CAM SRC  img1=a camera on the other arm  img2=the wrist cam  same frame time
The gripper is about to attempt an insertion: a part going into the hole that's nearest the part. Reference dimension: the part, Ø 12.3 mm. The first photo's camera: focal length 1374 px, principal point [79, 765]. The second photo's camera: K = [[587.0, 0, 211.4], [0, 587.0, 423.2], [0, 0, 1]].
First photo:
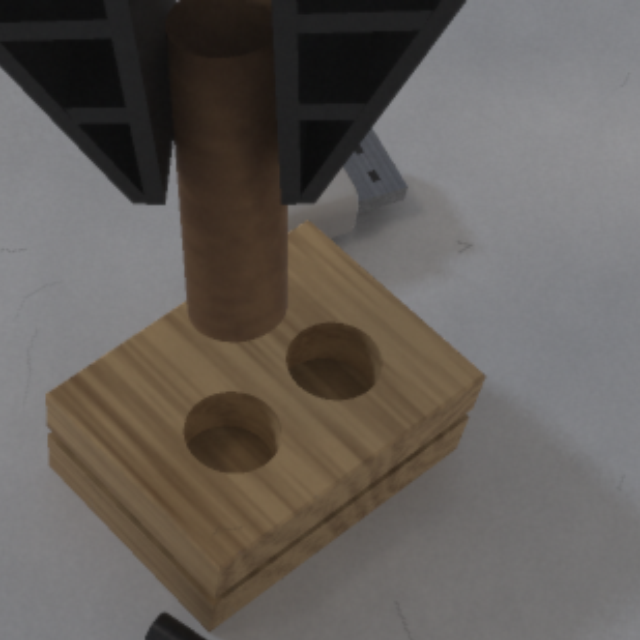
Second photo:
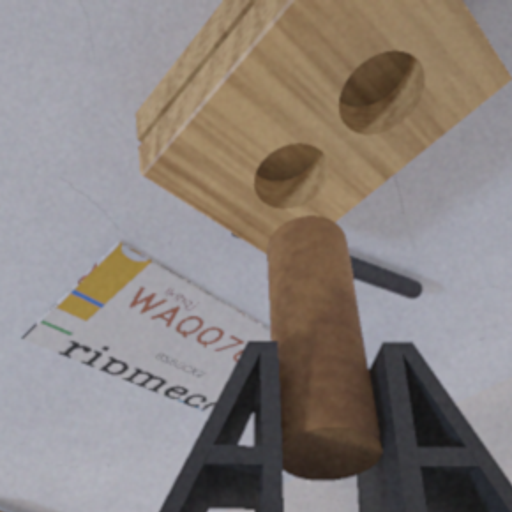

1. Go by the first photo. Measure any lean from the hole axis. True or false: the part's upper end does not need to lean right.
false
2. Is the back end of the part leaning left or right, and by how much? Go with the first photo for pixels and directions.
Left, 8°
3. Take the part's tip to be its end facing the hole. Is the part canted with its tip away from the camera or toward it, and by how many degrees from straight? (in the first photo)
Tip toward the camera, 5°
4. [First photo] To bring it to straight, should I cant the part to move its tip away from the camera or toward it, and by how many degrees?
Tip away from the camera, 5°
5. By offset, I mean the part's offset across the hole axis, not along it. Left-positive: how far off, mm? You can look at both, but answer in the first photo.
1.8 mm
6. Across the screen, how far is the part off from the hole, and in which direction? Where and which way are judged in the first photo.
1.8 mm to the left
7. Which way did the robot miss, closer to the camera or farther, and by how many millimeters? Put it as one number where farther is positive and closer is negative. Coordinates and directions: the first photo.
+3.3 mm
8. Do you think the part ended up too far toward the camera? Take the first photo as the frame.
No
